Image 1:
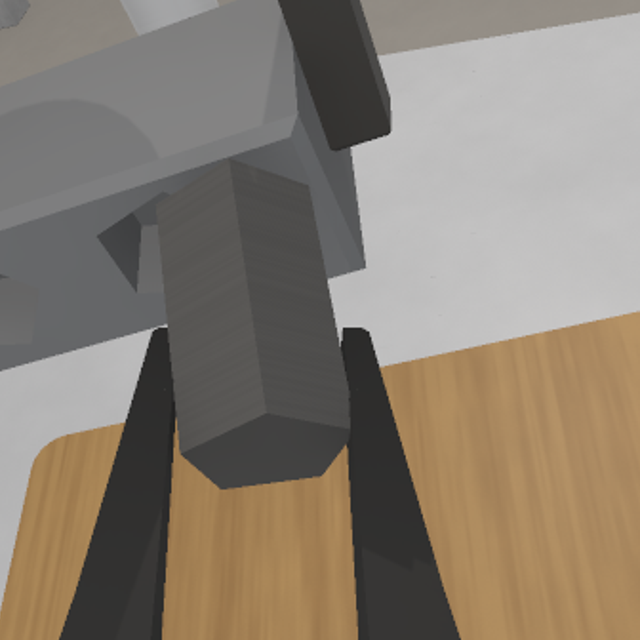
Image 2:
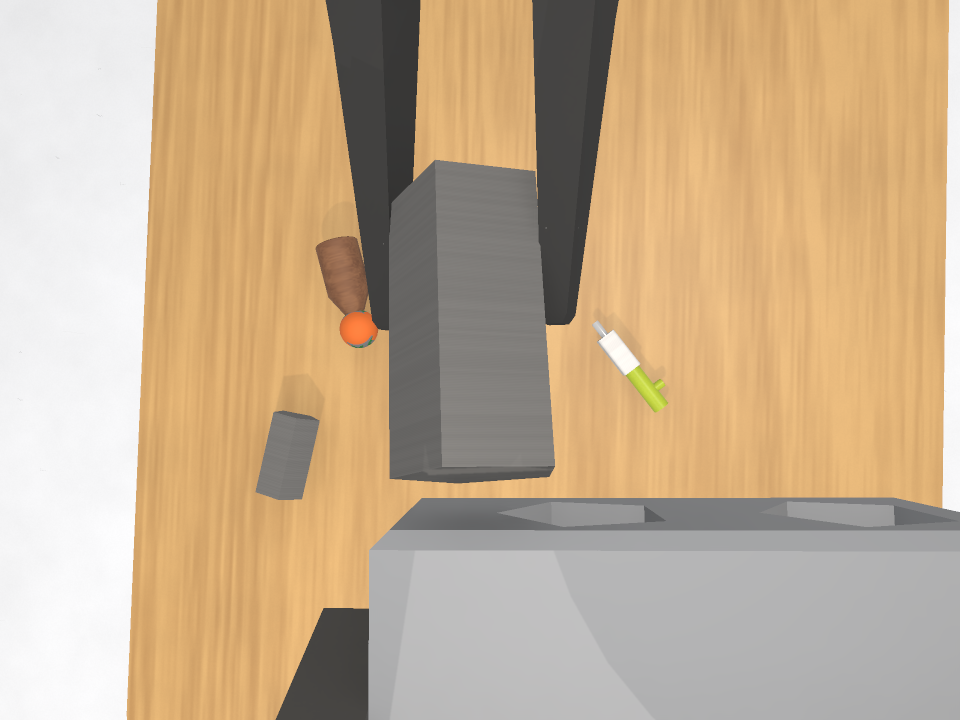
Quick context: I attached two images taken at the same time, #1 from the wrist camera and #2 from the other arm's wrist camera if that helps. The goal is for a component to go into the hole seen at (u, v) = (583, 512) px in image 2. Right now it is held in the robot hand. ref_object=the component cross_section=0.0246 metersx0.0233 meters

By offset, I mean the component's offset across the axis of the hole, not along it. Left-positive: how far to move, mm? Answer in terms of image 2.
-15 mm

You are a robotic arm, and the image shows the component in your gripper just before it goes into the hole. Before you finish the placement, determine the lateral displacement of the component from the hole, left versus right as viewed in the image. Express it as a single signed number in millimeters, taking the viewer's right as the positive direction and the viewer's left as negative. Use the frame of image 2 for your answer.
-15 mm

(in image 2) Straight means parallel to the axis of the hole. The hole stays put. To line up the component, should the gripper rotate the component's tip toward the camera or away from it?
Rotate the tip 11° away from the camera.

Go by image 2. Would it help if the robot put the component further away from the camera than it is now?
Yes

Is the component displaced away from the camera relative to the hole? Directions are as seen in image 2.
No

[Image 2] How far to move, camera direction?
11 mm away from the camera.

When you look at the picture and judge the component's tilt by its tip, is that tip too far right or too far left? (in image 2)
The tip is too far right.
